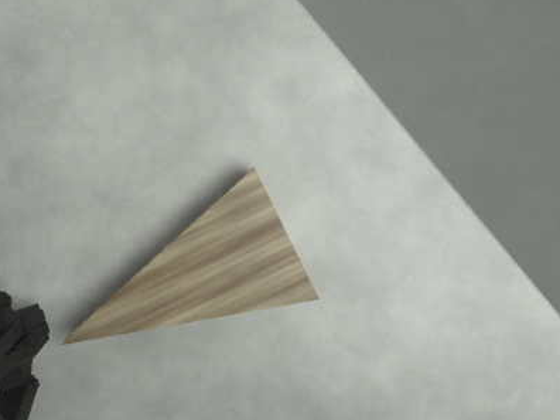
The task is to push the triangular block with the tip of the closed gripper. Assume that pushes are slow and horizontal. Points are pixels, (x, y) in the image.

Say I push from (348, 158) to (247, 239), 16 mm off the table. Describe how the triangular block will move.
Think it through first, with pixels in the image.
In the image, it goes mostly left.
The center of mass is at (211, 266).
The push's line passes through the center of mass.
Pushing left, through the center of mass, slides it with almost no turn.
Answer: It slides along with almost no turn.
